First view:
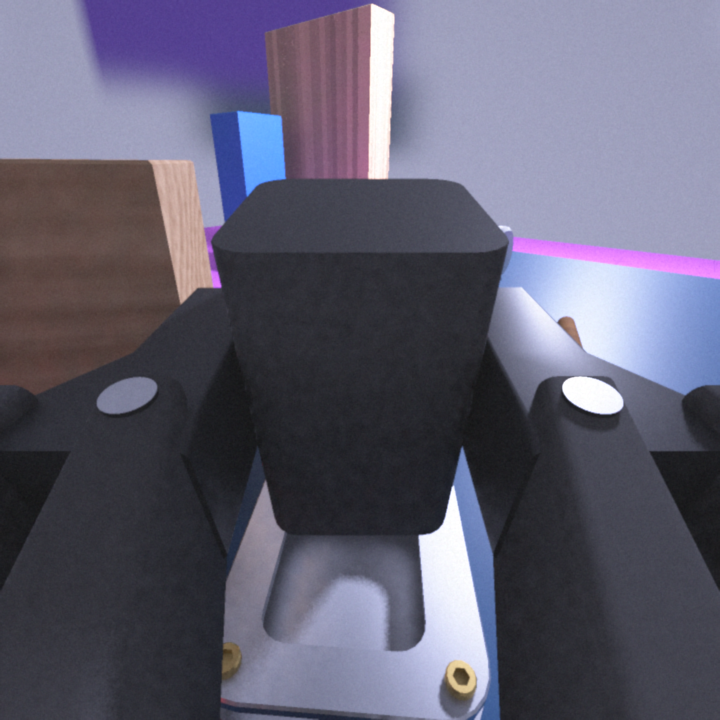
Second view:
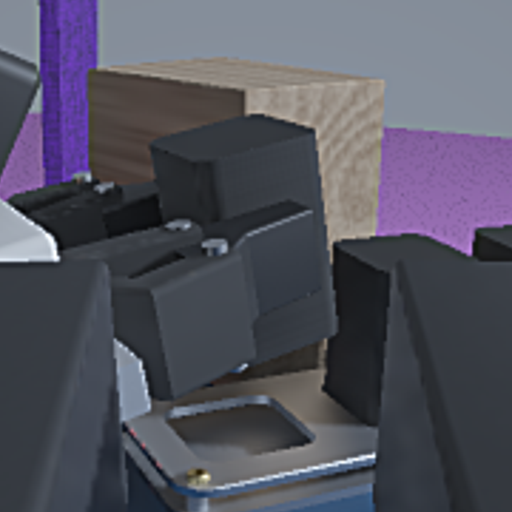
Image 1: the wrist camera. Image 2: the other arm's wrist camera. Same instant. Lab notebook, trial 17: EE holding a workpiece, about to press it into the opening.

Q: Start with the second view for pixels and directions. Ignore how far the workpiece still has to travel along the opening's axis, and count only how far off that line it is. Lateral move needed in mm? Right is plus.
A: -4 mm

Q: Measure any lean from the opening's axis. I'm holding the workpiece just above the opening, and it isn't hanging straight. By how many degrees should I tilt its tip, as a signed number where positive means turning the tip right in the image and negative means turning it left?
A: -9.0°

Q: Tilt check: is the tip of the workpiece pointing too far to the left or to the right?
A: right

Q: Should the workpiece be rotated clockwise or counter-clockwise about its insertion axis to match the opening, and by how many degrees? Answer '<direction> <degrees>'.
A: clockwise 3.8

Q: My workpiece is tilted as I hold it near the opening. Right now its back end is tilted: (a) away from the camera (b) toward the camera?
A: b
